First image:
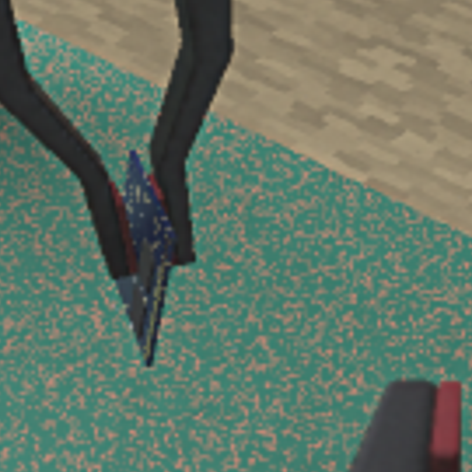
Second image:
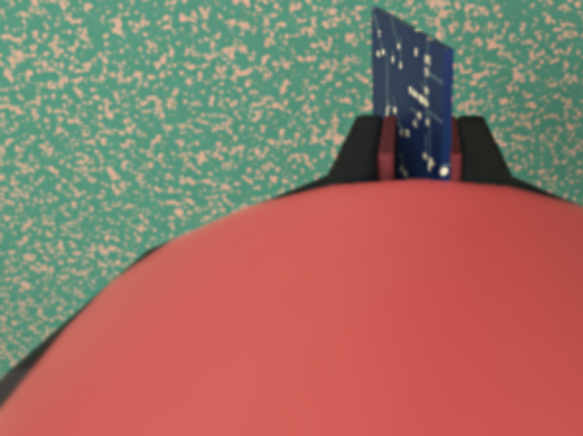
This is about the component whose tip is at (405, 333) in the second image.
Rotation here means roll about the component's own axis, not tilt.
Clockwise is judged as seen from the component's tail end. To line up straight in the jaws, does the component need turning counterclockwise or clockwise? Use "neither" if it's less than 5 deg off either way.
Clockwise
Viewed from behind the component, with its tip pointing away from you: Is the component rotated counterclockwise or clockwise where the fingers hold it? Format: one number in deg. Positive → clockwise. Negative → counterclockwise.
-20
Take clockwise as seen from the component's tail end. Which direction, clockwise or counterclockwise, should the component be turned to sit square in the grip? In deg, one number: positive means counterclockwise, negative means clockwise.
-20
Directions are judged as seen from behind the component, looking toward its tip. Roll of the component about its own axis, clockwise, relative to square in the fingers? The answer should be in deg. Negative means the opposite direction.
-20
